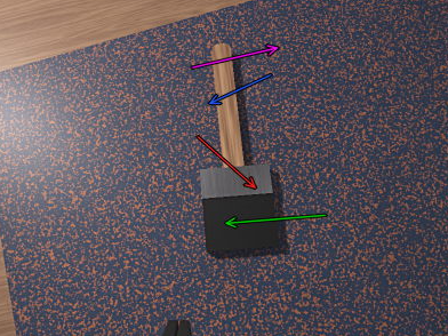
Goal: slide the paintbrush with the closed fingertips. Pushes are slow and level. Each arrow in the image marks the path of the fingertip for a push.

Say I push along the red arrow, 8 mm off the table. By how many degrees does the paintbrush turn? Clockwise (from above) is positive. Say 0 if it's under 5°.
0
